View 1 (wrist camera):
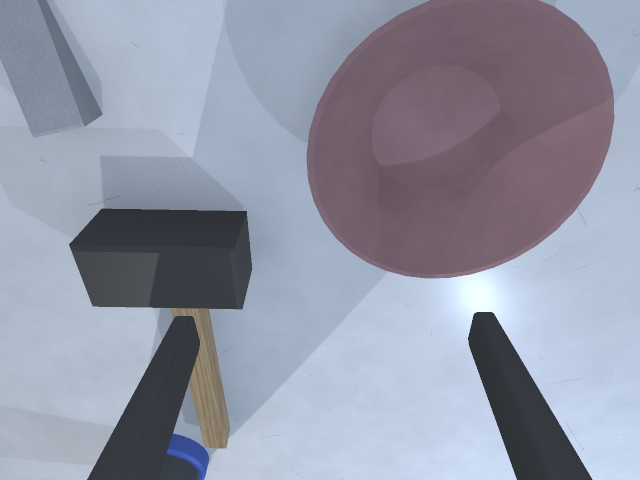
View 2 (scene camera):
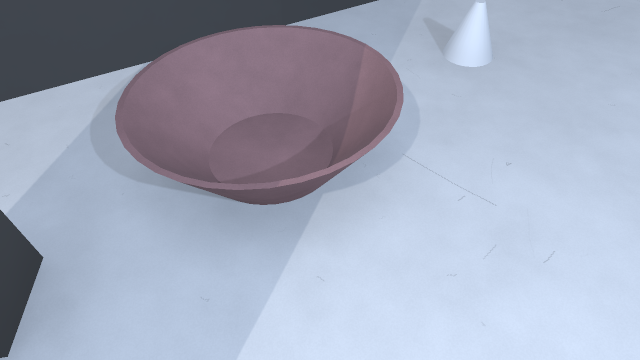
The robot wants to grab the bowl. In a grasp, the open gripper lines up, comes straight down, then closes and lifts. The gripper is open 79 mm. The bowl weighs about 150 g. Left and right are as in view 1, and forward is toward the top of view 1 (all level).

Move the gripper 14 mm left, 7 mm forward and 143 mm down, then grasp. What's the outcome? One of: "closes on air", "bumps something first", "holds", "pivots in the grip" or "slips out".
pivots in the grip
